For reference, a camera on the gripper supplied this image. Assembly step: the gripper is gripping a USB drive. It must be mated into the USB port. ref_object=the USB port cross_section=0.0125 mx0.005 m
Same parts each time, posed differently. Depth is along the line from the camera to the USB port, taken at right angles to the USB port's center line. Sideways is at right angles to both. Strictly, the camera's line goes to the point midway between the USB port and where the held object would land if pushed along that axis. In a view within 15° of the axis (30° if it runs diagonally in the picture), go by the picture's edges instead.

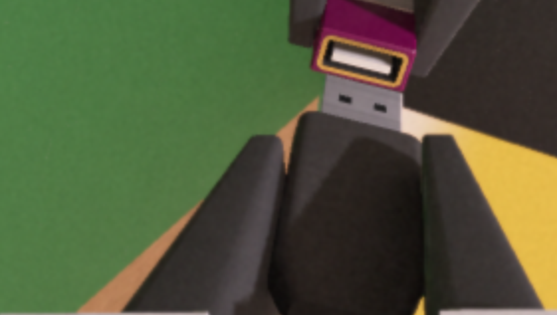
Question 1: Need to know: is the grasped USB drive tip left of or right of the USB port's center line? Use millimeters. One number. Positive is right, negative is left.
0.0
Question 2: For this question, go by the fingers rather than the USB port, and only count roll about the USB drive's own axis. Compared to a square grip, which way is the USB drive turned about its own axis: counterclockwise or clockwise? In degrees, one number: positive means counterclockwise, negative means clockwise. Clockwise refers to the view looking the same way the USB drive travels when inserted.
-17
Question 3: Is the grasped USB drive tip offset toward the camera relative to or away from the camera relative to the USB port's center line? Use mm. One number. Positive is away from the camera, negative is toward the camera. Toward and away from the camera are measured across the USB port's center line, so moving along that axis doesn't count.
0.2
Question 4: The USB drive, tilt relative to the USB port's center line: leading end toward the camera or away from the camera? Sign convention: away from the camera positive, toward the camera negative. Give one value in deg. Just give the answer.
0
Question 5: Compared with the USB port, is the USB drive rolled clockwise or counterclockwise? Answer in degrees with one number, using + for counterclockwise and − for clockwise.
0
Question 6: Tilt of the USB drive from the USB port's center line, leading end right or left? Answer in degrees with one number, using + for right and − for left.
0
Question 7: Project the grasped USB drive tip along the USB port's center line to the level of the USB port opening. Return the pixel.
[362, 62]

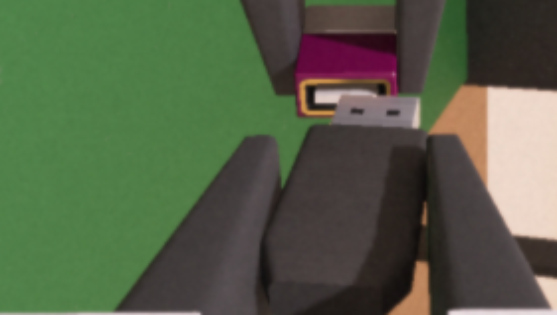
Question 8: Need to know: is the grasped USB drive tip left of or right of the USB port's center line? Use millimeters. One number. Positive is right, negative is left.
5.4
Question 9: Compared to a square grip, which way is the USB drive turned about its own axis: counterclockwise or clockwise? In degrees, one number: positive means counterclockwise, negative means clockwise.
0
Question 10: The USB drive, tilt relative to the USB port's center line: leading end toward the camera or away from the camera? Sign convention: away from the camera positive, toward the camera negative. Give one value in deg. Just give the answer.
6
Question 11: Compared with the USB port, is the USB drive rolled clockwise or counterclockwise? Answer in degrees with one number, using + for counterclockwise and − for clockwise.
0
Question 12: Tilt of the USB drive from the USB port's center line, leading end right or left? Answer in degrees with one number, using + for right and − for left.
7
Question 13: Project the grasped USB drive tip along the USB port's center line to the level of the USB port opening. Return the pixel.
[380, 98]

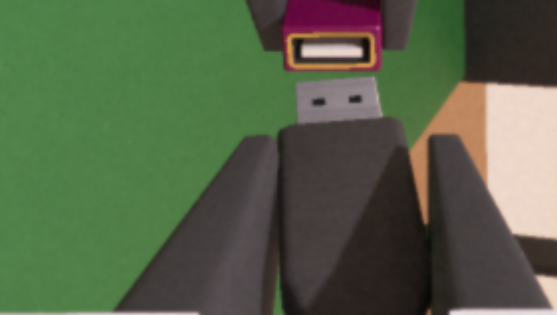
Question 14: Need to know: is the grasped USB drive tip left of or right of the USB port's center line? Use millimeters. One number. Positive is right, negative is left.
1.3
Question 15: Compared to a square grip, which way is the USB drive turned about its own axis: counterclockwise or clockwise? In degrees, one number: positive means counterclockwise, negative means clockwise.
0
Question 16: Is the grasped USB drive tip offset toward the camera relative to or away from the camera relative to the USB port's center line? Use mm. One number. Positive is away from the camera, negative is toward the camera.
0.8
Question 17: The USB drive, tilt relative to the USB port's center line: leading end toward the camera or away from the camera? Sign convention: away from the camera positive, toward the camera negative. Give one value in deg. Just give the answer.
-1
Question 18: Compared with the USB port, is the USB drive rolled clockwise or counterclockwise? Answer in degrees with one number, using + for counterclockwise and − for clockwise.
0
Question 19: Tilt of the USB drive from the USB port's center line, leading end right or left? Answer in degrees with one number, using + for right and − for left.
-7
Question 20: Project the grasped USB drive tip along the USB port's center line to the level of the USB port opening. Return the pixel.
[339, 55]

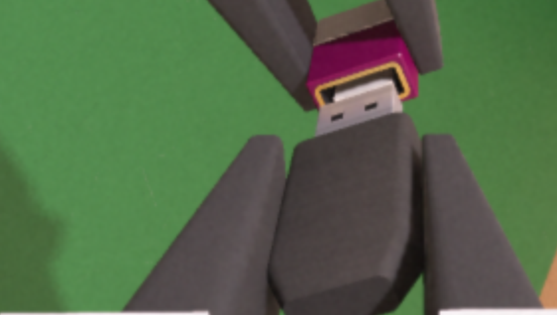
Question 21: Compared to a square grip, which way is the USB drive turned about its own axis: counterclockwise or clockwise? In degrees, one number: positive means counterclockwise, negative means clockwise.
19
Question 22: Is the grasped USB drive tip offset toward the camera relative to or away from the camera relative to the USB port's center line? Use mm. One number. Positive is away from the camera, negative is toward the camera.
1.5
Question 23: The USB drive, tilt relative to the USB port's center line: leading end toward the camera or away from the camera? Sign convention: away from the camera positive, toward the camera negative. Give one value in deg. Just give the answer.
3
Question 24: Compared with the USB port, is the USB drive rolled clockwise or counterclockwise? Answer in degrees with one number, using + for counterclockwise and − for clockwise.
-1
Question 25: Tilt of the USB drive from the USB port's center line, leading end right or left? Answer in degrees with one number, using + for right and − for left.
1
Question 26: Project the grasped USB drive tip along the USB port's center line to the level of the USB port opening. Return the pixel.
[361, 99]

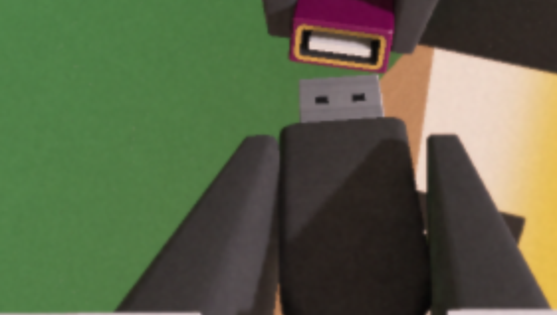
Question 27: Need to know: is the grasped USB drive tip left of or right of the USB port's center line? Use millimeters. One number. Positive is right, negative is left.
0.7
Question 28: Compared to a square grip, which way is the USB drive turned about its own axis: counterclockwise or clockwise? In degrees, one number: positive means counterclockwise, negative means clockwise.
0
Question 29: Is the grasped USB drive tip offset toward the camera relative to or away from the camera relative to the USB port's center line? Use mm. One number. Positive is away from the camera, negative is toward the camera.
2.1
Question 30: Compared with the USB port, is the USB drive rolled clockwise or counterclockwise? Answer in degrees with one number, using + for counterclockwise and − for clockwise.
9
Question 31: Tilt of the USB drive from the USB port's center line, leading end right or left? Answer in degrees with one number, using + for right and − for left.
-8
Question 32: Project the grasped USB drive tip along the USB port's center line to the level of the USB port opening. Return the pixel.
[342, 58]

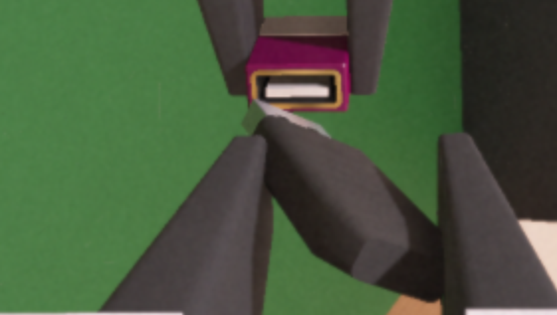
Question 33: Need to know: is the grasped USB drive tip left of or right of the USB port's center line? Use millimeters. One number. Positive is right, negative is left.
-0.9
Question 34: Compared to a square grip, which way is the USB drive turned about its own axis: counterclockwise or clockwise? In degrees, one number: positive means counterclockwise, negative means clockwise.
-31
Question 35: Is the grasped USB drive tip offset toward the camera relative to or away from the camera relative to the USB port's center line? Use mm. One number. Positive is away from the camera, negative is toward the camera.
3.8
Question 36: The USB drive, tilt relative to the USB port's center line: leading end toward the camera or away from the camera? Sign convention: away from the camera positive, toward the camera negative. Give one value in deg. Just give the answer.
10
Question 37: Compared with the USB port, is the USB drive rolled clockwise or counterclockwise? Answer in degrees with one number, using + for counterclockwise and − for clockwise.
-32
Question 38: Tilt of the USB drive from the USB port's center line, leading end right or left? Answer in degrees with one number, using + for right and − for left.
-22
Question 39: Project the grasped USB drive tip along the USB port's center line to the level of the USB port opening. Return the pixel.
[285, 108]

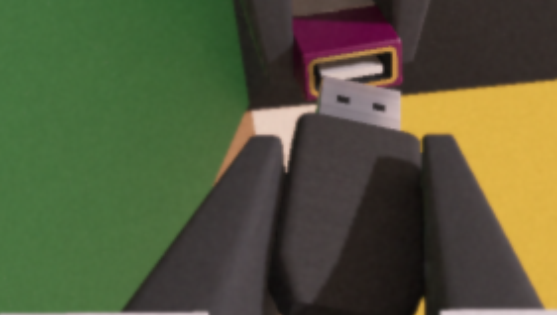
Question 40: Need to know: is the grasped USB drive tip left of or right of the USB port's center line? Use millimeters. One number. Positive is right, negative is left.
-1.0
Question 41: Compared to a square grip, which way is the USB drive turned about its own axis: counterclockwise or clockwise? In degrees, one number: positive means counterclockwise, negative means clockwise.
-15
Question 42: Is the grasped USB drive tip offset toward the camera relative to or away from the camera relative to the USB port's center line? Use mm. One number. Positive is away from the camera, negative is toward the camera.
1.8
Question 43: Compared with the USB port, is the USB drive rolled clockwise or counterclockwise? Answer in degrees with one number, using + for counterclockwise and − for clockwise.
-15
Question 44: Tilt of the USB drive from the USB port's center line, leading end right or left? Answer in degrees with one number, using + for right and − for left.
17
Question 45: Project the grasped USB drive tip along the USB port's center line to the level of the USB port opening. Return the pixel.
[352, 83]

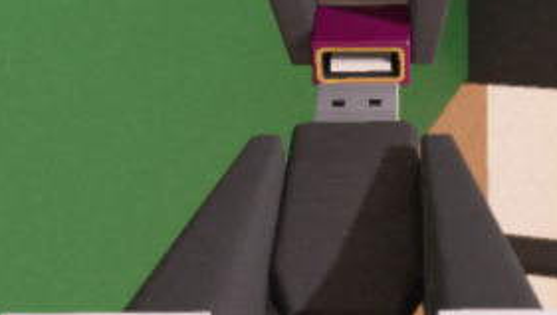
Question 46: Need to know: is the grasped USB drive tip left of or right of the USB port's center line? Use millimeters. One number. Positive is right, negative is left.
0.0
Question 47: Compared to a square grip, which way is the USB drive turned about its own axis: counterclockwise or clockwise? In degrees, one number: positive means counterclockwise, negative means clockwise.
0
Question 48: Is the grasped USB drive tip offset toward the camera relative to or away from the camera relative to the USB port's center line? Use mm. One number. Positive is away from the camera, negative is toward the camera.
0.0
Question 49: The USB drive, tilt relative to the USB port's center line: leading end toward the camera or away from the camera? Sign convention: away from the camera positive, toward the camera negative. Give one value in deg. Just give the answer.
0
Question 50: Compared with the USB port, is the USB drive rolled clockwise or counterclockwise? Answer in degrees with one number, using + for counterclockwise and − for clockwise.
0
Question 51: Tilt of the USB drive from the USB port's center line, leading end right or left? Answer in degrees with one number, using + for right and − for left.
0
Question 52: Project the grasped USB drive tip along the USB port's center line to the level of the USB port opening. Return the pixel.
[360, 65]
